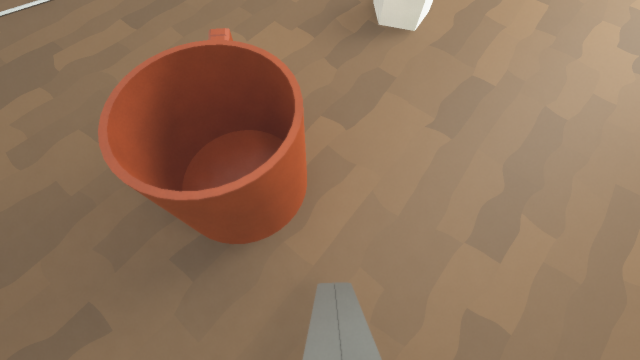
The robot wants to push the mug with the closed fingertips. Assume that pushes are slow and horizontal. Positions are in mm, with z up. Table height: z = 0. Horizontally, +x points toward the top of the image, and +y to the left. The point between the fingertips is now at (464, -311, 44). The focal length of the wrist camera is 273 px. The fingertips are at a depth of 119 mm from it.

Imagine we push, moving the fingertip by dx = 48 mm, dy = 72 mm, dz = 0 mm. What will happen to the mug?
It slides, and turns clockwise by about 25° (seen from above).

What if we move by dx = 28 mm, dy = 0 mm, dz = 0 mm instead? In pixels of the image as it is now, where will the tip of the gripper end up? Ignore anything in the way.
(332, 222)
